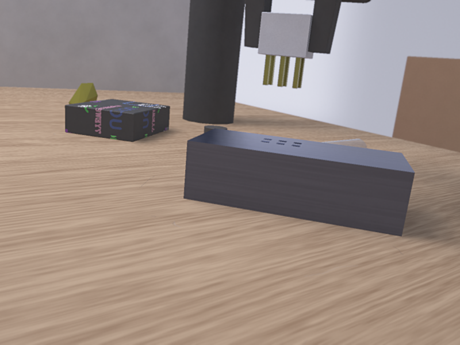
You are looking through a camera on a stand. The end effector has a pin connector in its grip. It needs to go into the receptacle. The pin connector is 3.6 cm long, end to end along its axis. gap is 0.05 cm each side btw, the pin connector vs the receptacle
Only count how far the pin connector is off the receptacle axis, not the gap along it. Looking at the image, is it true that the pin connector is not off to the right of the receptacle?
Yes

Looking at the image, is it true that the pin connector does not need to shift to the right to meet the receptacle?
No

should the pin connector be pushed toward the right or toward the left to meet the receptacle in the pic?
toward the right

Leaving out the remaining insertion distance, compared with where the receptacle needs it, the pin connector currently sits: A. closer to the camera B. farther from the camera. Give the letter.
B

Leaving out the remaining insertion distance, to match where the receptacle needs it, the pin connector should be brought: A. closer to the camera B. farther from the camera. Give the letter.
A
